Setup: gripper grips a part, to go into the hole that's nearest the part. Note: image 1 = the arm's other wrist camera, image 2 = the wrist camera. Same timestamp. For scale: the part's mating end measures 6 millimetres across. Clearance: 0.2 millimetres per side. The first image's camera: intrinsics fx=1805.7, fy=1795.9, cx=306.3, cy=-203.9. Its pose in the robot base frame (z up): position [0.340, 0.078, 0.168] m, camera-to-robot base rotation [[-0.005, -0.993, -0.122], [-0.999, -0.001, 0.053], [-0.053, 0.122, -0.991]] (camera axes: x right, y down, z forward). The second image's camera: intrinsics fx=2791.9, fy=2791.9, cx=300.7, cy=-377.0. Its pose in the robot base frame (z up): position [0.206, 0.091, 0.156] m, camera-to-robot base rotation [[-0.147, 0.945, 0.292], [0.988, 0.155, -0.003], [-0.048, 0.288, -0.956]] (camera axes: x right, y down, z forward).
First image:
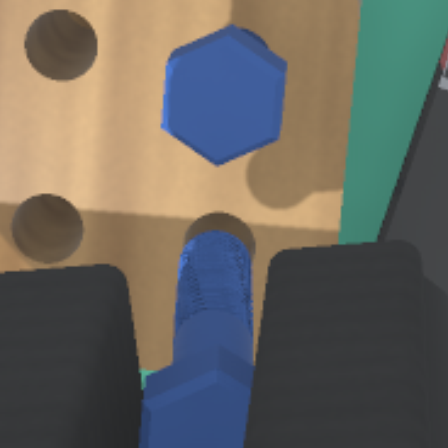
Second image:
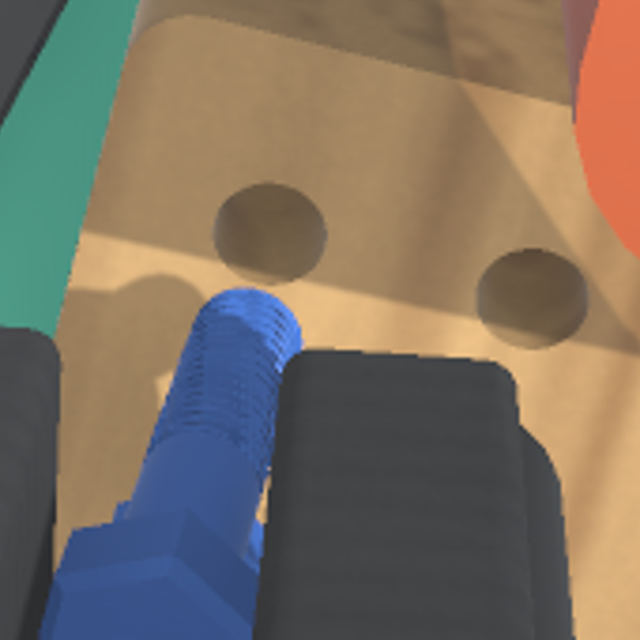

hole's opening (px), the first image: [219, 247]
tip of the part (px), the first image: [215, 262]
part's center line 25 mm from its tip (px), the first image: [211, 415]
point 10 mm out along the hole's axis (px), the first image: [206, 292]
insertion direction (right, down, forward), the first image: [0.05, -0.12, 0.99]
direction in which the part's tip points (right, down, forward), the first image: [-0.04, -0.16, 0.99]
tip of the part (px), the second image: [247, 336]
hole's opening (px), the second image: [269, 234]
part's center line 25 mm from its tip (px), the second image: [161, 609]
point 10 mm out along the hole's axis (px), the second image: [258, 330]
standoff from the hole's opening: 7.9 mm
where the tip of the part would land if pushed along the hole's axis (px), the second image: [257, 260]
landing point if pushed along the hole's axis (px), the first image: [224, 228]
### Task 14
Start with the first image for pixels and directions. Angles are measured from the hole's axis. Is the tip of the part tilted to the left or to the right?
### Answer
The tip is tilted to the left.
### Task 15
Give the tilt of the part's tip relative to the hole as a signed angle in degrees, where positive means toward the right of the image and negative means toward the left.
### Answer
-6°
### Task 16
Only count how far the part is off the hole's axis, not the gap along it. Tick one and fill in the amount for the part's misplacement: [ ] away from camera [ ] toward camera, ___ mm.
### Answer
Toward camera, 1.8 mm
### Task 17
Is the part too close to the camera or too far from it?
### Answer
Too close
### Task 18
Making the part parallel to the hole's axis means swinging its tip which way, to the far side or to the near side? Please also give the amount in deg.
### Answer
far side, 1 degree
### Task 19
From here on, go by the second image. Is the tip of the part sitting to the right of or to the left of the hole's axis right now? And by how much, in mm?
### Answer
left, 0.5 mm
